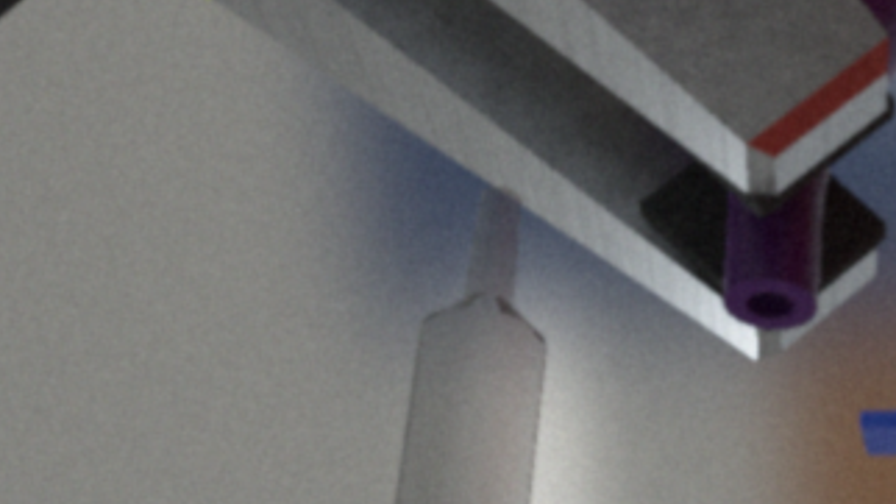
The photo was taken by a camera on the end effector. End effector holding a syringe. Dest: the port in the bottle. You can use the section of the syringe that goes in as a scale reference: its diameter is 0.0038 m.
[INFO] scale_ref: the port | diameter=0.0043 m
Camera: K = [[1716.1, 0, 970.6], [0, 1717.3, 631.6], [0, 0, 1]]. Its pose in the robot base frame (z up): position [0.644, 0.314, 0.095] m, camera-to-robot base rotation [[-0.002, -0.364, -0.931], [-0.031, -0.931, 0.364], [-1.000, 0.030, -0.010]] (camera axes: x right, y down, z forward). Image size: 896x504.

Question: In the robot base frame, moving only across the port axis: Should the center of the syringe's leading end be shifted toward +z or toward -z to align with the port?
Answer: -z
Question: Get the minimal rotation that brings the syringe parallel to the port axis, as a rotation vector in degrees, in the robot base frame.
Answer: [0, 0, 0]
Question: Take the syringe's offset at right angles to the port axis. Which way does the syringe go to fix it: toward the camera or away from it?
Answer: Away from the camera, 11.1 mm.
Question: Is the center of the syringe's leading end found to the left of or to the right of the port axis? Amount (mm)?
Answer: left, 22.8 mm
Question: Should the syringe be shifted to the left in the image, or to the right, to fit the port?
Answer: It should be shifted to the right.
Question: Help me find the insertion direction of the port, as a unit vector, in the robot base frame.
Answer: [0.00, 1.00, -0.04]
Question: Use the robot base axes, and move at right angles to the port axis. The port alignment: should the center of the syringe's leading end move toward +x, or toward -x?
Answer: -x
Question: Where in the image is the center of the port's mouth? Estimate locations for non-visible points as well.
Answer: x=770, y=305
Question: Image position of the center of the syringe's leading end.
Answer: x=501, y=198
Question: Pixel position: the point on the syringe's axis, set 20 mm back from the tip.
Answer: x=473, y=419
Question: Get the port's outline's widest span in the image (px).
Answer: 49 px
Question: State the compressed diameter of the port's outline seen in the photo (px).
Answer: 26 px
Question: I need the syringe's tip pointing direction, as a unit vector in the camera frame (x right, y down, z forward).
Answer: [0.01, -0.93, 0.36]
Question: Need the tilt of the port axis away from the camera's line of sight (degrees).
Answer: 58 degrees
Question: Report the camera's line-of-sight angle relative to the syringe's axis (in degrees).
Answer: 56 degrees
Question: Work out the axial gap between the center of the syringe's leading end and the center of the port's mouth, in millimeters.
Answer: 0.2 mm
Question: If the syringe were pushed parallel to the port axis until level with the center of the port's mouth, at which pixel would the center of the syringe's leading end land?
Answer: x=501, y=196
